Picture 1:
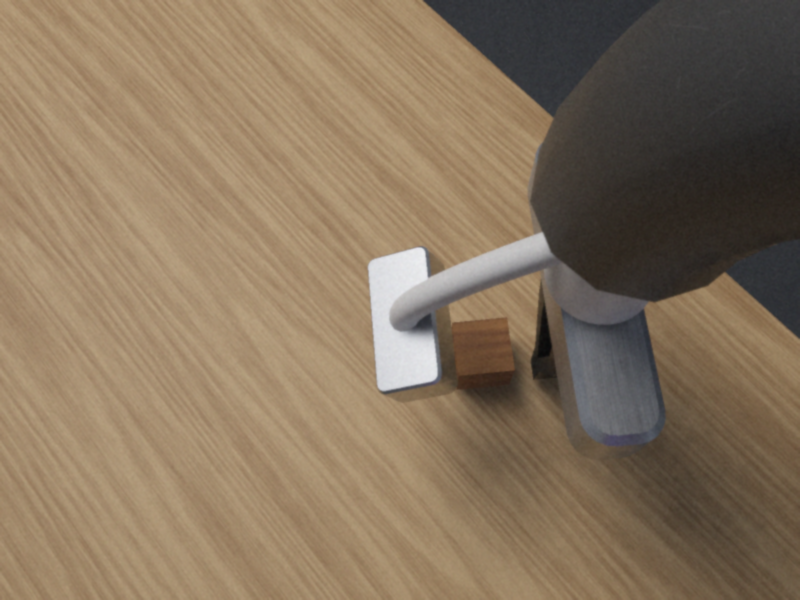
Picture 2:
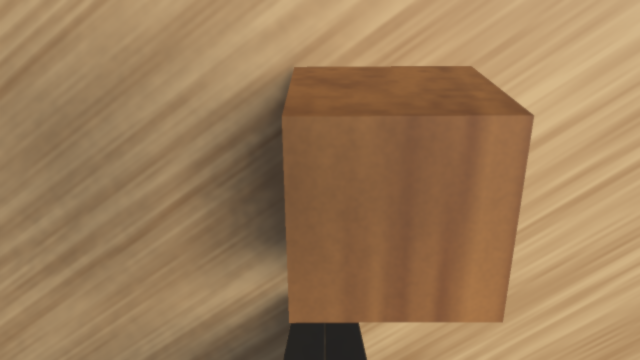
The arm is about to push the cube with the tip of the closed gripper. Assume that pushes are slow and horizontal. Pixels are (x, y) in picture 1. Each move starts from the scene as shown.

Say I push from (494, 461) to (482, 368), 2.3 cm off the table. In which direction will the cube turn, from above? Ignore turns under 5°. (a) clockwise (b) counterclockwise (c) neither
c

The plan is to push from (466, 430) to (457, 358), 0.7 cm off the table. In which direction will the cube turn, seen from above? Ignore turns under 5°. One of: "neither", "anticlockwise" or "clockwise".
clockwise

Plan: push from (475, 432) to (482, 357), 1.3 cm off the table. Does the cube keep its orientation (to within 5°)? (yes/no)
yes

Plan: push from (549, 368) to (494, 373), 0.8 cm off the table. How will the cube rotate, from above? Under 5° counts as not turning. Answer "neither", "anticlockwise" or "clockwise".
clockwise

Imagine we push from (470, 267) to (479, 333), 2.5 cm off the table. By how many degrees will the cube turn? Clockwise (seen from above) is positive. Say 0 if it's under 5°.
0

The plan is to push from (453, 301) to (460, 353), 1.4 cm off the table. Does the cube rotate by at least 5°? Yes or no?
Yes

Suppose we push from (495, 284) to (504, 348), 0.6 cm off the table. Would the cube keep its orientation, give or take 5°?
No

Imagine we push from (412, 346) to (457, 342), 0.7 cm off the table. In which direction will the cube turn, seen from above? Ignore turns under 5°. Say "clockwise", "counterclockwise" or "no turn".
clockwise

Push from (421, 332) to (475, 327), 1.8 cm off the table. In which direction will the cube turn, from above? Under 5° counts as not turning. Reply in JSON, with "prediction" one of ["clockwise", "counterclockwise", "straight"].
{"prediction": "clockwise"}
